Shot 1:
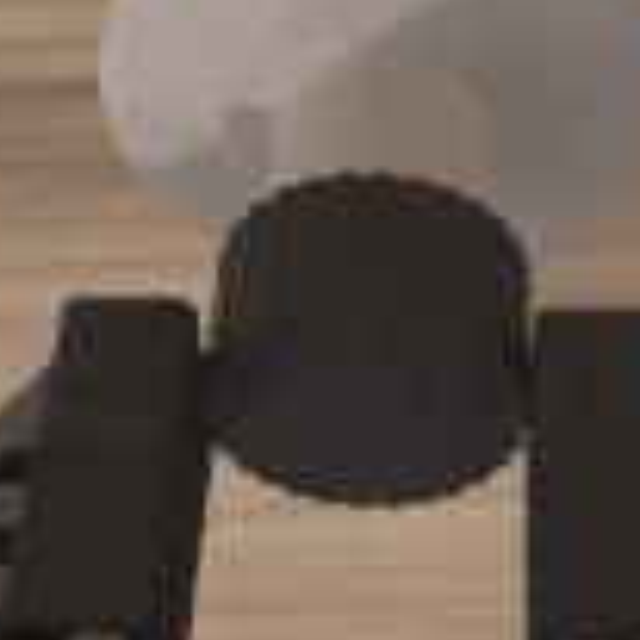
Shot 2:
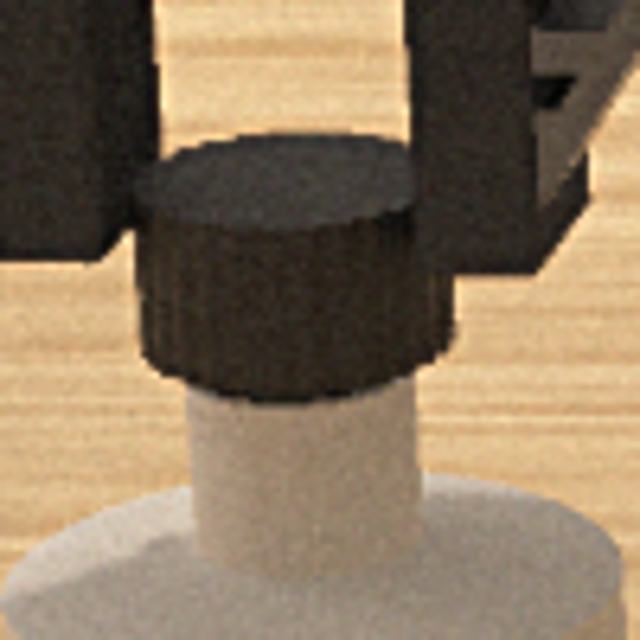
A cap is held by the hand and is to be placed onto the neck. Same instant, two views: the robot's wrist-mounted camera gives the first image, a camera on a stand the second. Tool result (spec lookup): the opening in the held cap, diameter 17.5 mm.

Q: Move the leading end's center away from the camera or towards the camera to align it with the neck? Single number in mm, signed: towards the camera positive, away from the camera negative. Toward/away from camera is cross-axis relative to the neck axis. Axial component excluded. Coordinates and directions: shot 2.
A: 0
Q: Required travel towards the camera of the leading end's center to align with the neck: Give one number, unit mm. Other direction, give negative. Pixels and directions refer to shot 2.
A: 0
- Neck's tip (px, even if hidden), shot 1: [375, 262]
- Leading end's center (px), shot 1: [374, 279]
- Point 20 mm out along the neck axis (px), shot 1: [359, 499]
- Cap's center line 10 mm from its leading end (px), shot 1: [367, 393]
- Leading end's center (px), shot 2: [298, 342]
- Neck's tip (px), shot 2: [299, 365]
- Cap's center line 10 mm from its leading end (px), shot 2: [290, 204]
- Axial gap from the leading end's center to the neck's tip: 2 mm
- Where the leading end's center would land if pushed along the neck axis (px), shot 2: [299, 365]
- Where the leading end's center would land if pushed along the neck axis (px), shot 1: [376, 261]
